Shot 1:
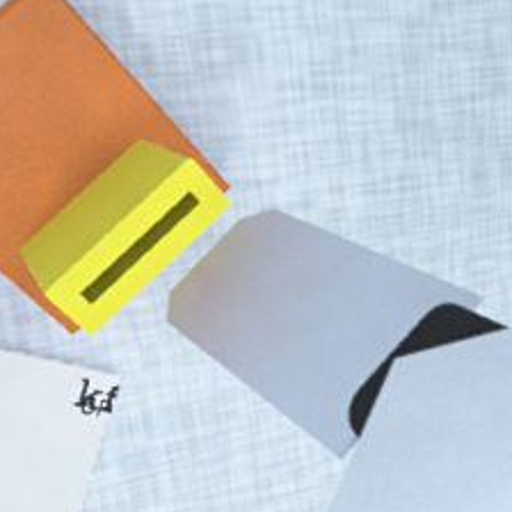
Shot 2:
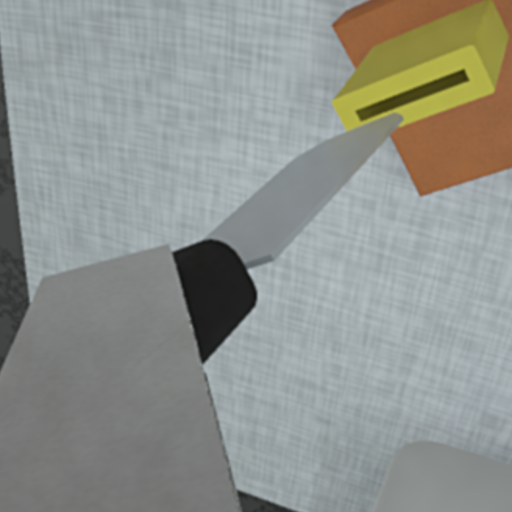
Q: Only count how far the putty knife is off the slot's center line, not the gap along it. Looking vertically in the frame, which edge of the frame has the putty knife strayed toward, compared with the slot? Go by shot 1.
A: The top edge

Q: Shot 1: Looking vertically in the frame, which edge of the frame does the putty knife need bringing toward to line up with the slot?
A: The bottom edge

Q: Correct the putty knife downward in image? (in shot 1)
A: Yes

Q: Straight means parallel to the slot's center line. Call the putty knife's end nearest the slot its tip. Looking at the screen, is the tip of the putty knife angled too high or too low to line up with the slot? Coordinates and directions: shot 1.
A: Too high

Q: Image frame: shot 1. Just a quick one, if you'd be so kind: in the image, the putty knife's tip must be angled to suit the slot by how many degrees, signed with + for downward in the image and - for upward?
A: +2°

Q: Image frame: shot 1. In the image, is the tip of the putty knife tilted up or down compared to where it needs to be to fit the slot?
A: up

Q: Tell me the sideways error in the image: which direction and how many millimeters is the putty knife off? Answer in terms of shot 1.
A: Right, 7.0 mm

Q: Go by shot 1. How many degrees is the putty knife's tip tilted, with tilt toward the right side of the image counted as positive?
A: -6°

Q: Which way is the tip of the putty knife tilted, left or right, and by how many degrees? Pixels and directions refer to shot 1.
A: Left, 6 degrees

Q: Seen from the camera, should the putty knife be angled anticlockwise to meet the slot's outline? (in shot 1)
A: No

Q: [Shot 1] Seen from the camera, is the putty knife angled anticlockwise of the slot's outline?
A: Yes

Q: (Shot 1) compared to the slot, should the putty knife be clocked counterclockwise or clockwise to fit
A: clockwise

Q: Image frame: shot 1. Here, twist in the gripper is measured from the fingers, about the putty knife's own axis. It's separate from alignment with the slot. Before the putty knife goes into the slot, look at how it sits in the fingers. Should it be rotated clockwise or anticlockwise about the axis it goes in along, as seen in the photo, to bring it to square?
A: It should be rotated clockwise.

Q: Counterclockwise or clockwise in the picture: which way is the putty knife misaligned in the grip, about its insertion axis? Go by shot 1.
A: counterclockwise
